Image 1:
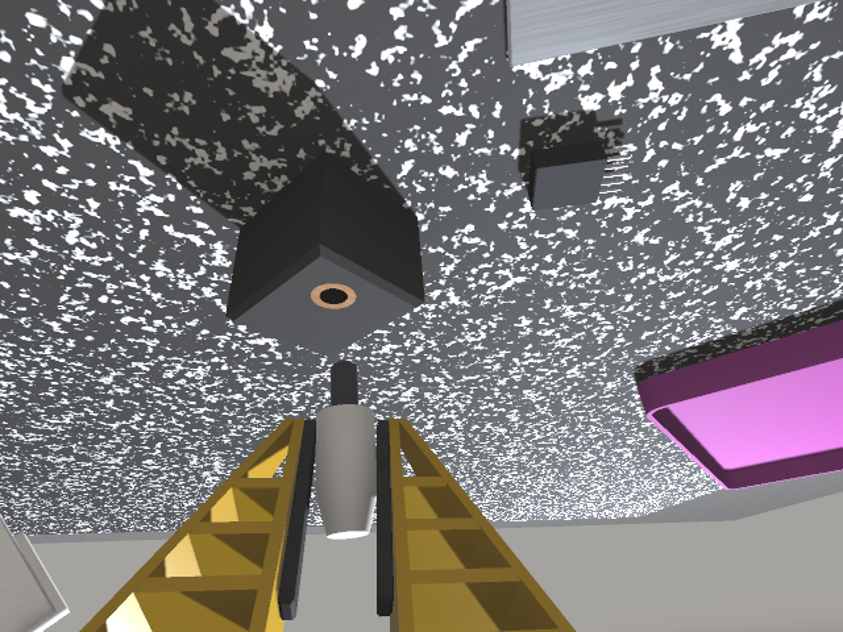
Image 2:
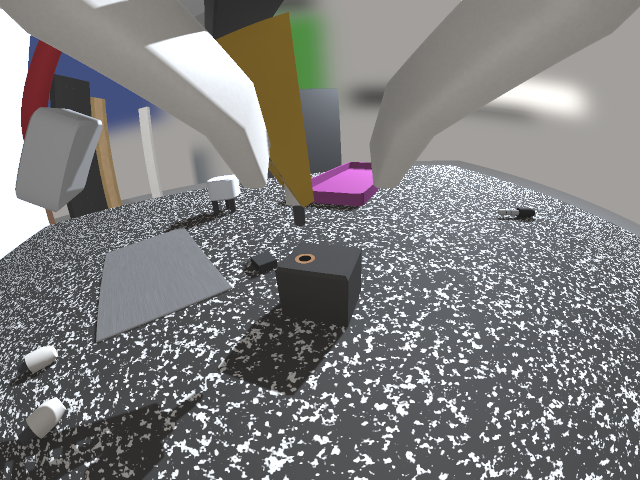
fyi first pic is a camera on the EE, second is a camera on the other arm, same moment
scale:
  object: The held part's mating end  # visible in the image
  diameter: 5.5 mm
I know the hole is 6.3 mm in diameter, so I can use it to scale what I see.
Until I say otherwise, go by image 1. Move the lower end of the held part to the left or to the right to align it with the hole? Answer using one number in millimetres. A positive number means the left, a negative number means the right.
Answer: 2.5
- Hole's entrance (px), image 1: (333, 296)
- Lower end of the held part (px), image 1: (343, 364)
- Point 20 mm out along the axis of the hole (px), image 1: (331, 378)
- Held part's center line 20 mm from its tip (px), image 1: (346, 461)
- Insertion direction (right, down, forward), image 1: [-0.07, -0.84, 0.53]
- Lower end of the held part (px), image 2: (300, 224)
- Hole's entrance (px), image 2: (304, 258)
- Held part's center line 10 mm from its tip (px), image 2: (298, 204)
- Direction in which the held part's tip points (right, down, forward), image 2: [0.07, 0.92, 0.38]
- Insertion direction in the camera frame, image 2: [0.06, 0.91, 0.41]
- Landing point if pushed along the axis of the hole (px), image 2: (303, 256)
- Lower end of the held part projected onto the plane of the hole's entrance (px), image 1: (344, 296)

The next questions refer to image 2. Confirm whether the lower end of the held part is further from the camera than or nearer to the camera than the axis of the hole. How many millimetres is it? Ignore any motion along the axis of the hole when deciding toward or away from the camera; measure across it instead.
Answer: Further, 2.4 mm

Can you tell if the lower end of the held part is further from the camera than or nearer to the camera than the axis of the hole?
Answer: Further
